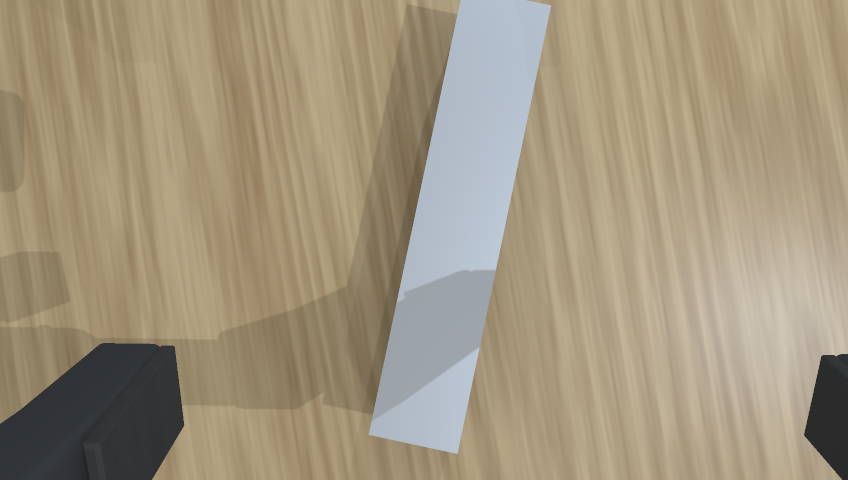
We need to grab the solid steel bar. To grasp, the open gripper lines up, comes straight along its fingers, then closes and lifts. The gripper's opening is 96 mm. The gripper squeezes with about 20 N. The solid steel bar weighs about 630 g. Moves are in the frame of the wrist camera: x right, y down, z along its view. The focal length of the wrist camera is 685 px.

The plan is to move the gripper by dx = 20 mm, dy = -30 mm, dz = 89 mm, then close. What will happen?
It's held firmly, and lifts cleanly.
